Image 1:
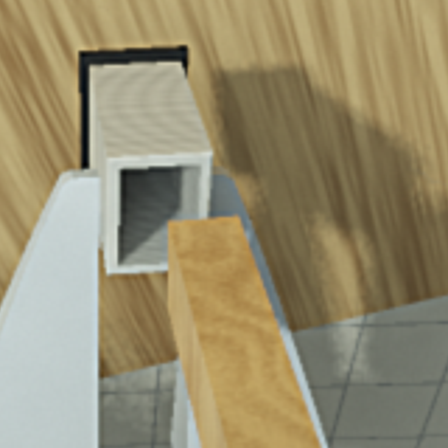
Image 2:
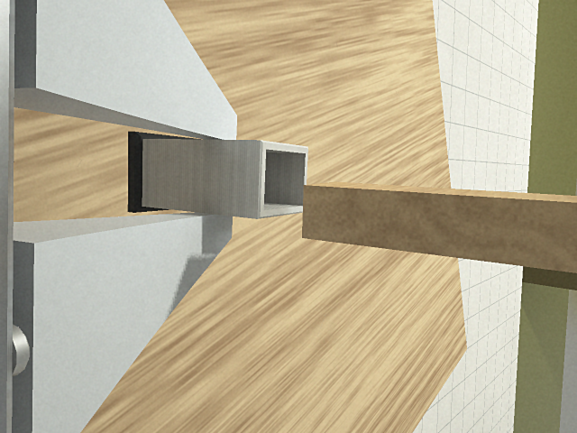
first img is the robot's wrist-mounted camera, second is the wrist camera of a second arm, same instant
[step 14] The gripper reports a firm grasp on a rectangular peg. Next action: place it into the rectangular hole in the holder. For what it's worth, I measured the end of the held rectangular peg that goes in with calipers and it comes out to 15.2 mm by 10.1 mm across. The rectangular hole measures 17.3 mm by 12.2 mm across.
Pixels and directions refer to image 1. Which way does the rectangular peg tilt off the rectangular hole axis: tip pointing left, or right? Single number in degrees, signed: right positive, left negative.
0

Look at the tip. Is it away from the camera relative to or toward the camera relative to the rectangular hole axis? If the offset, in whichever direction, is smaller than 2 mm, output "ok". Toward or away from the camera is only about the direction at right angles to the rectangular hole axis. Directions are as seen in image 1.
Away

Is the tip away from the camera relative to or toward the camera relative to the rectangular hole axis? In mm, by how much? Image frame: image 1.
4 mm away

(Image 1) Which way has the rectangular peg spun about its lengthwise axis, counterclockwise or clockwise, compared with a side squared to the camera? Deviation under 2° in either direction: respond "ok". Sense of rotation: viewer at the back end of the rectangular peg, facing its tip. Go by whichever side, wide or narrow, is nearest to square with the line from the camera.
Clockwise

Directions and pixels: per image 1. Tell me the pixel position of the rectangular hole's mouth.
x=158, y=216

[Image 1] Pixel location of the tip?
x=202, y=263

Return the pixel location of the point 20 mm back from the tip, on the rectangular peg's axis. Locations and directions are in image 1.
x=227, y=348

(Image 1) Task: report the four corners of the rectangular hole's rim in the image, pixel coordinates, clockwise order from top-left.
x=118, y=168, x=201, y=164, x=196, y=262, x=117, y=266

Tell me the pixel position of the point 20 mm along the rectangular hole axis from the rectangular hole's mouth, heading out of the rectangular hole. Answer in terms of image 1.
x=177, y=293

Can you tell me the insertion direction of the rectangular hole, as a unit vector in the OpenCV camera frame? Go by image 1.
[-0.03, -0.57, 0.82]

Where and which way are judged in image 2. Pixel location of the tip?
x=319, y=208

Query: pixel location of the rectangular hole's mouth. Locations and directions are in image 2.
x=286, y=179

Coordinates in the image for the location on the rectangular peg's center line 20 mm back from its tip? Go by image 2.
x=419, y=217

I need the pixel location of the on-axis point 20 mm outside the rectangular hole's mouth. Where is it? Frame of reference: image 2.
x=375, y=185

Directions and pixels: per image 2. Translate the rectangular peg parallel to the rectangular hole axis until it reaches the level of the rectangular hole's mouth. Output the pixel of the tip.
x=279, y=204

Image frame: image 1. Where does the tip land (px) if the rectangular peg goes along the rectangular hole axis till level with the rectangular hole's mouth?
x=192, y=228
